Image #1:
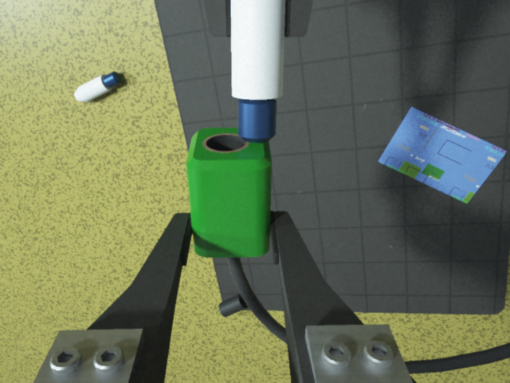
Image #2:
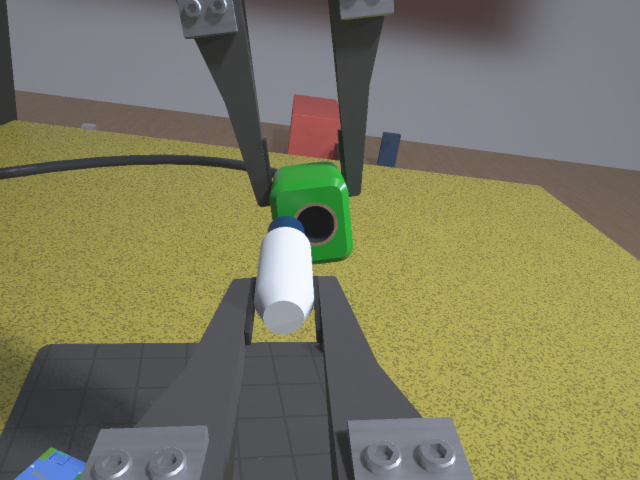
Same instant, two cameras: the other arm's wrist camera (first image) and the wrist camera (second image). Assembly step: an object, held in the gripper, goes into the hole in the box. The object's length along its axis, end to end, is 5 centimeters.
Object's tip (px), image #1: [256, 139]
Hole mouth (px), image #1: [226, 142]
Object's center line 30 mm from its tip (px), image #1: [257, 39]
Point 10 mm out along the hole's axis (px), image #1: [224, 112]
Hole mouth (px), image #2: [315, 224]
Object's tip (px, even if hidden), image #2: [285, 230]
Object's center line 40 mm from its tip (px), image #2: [284, 296]
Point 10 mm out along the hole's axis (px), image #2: [316, 233]
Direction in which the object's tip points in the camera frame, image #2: [-0.03, -0.44, 0.90]
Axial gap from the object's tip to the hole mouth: 0.8 mm
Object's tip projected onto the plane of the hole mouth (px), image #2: [285, 229]
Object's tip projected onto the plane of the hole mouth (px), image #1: [256, 141]

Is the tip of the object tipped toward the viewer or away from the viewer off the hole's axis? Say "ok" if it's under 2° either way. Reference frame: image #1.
Toward

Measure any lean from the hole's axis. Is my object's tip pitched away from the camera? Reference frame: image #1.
No.

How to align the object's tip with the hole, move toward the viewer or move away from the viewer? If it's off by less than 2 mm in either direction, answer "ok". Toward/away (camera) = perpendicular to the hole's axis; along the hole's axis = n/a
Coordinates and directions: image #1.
ok

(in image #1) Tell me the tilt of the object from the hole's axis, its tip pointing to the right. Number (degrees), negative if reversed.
-1
